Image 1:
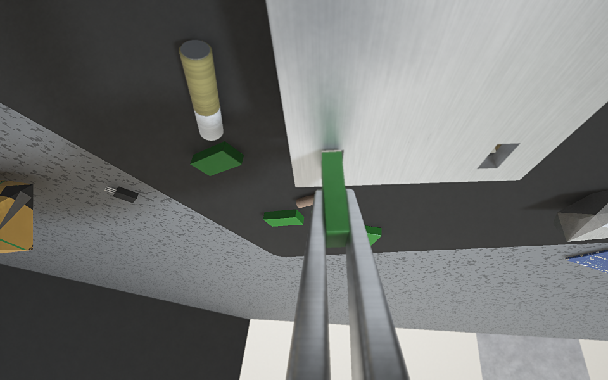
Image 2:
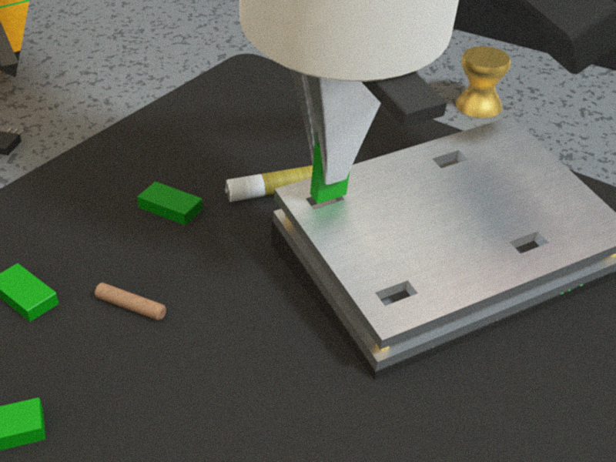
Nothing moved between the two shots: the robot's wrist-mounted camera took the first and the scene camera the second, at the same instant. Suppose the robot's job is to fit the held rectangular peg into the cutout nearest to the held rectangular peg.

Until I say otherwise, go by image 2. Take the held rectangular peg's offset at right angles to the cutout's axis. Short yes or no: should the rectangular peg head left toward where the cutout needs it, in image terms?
Yes
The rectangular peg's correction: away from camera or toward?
Toward the camera.
